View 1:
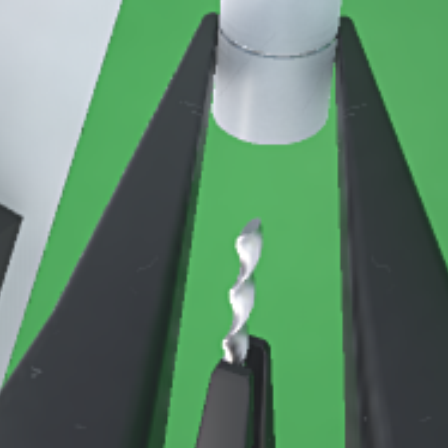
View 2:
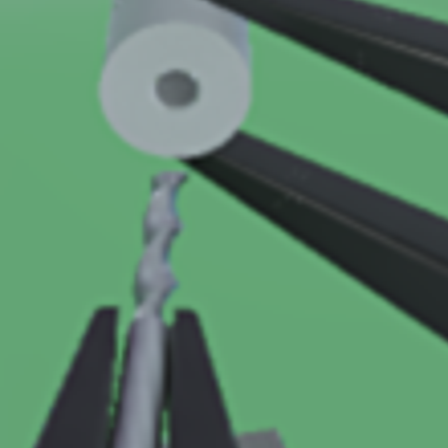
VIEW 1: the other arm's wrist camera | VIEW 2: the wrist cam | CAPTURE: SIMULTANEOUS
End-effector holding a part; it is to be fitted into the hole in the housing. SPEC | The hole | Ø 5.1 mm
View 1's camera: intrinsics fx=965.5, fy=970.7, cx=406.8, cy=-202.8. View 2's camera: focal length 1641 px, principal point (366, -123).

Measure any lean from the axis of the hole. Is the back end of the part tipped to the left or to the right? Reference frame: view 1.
left

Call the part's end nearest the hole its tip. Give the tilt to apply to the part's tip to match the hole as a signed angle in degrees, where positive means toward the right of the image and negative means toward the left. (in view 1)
-2°

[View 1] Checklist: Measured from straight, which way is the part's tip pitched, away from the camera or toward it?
The tip is pitched 3° toward the camera.

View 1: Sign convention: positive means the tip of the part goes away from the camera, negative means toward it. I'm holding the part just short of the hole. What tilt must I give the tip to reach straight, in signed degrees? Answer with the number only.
3

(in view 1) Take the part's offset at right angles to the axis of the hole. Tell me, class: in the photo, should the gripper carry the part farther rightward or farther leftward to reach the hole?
It should carry it farther rightward.

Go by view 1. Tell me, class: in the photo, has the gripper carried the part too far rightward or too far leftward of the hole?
It has carried it too far leftward.
